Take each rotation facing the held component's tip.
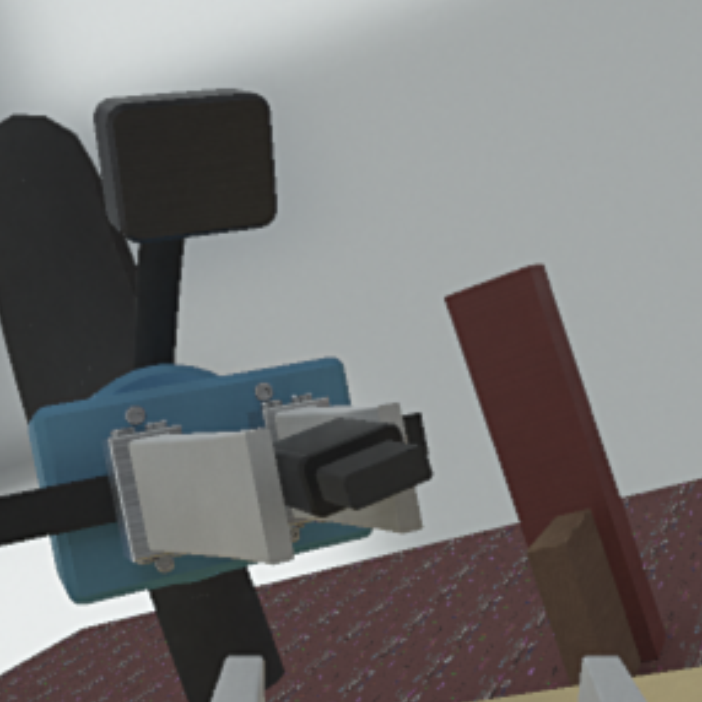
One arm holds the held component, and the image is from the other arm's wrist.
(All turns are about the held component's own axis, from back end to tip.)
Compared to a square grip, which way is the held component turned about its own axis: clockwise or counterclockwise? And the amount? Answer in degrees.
Counterclockwise, 9°

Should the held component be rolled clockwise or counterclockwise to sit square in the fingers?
Clockwise

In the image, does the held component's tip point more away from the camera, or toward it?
Toward
